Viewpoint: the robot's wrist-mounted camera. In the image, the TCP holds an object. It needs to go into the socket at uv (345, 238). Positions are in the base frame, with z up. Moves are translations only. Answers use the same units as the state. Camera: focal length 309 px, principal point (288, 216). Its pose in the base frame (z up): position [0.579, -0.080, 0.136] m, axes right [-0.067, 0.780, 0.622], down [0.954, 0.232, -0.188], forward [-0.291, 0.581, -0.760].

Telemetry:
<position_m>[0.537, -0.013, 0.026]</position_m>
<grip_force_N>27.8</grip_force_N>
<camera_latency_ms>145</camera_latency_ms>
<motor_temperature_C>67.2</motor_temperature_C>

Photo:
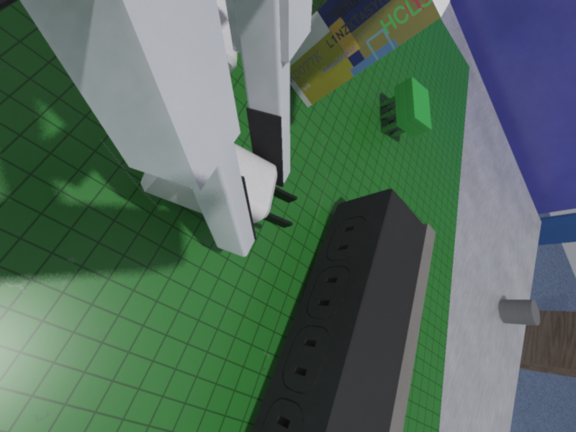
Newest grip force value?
27.8 N

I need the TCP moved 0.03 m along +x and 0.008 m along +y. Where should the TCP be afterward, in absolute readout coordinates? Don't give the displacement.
[0.567, -0.005, 0.026]

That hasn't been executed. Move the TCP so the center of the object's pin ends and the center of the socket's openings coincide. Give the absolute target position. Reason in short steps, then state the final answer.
Now at [0.537, -0.013, 0.026]
Move by [0.002, 0.045, -0.007]
x: 0.537 + 0.002 = 0.539
y: -0.013 + 0.045 = 0.032
z: 0.026 - 0.007 = 0.019
So: [0.539, 0.032, 0.019]
